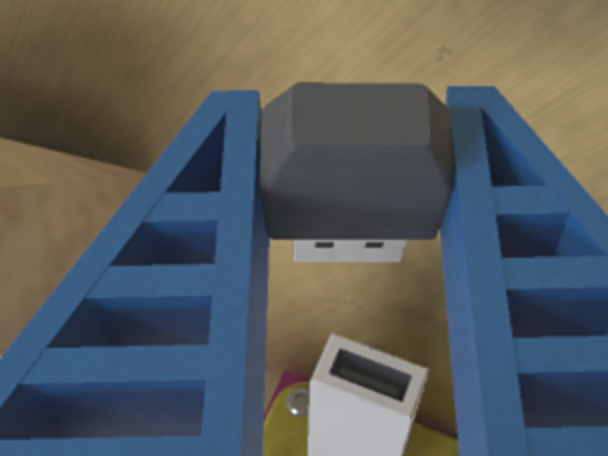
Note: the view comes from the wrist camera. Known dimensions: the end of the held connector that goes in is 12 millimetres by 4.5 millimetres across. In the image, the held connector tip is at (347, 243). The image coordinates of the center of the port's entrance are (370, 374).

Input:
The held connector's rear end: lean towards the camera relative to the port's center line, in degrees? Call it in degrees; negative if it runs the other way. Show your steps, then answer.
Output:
If it were straight, the held connector would be seen about 30° from end-on
It's seen about 21° from end-on
Its rear end leans 30 - 21 = 9° nearer to the camera, so its tip points further from the camera
Answer: 9
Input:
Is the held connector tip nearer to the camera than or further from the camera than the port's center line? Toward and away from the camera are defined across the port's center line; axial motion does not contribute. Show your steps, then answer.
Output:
Tip at (347, 243), port at (370, 374)
Gap along the axis ≈ 43.4 mm
Pushed straight in, it lands at (333, 387)
Its miss has a component of 17.5 px nearer to the camera
Scale that way ≈ 6.15 px/mm
Offset = 17.5 / 6.15 = 2.8 mm
Answer: nearer
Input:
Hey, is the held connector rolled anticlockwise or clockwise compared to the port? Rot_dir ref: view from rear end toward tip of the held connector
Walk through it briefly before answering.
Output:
Across its tip, its midline runs from (293, 243) to (400, 244)
Matched to the port, that would run from (298, 224) to (397, 263)
So it's rolled about 22° anticlockwise
Answer: anticlockwise
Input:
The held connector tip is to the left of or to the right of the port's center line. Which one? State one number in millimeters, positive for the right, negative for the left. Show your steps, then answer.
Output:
Tip at (347, 243), port at (370, 374)
Gap along the axis ≈ 43.4 mm
Pushed straight in, it lands at (333, 387)
Its miss has a component of 34.6 px to the left
Scale that way ≈ 6.51 px/mm
Offset = 34.6 / 6.51 = 5.3 mm
Answer: -5.3
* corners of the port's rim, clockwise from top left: (339, 347), (412, 375), (402, 402), (328, 373)
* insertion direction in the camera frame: [-0.05, 0.54, 0.84]
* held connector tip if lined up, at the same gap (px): (396, 229)
